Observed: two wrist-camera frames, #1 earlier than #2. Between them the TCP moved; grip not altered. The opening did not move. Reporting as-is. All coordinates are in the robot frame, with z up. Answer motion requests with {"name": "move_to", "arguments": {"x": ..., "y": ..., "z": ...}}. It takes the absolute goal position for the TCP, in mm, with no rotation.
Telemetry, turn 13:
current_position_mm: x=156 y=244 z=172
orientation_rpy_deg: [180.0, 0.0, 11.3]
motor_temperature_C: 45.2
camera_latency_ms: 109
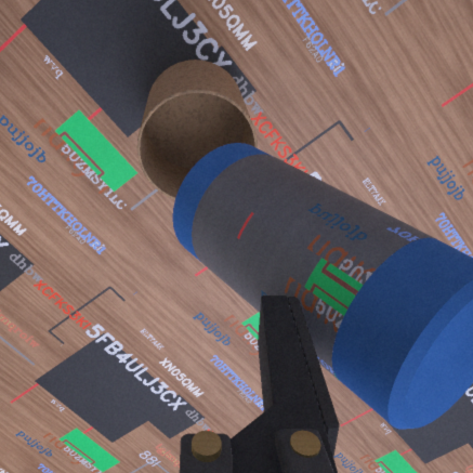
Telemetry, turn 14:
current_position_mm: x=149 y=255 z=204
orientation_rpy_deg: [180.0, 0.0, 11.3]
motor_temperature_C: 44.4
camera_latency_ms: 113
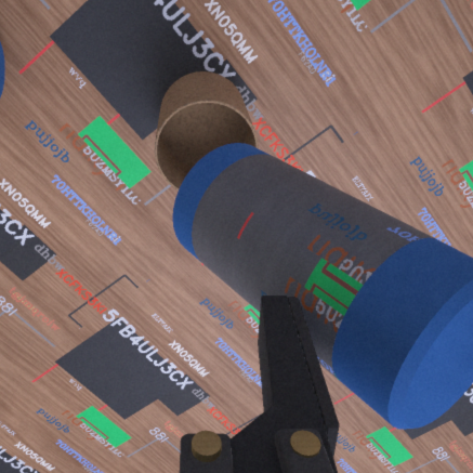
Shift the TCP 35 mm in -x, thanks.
{"name": "move_to", "arguments": {"x": 114, "y": 255, "z": 204}}
